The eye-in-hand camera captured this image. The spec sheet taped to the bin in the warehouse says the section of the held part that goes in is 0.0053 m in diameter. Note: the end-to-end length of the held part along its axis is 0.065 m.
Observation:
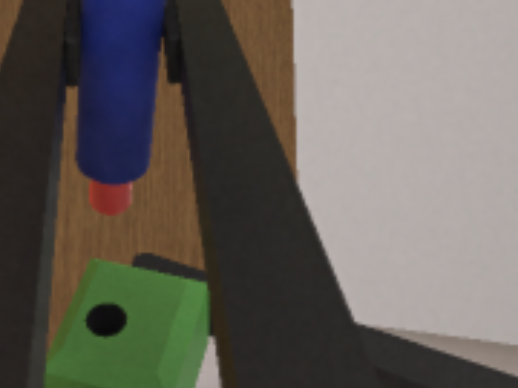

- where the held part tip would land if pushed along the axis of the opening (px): (118, 322)
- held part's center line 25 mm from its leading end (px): (120, 40)
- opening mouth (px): (106, 319)
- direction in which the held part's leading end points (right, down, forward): [-0.06, 0.84, 0.54]
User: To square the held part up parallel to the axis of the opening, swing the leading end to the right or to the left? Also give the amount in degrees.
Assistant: right, 6°
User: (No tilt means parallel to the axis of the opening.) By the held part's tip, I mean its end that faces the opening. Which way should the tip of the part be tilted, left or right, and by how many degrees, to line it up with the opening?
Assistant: Right, 6 degrees
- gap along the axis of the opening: 23.5 mm
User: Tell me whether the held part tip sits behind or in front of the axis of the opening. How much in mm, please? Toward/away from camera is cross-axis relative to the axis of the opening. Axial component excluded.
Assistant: in front, 0.7 mm
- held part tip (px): (109, 200)
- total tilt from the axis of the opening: 6°
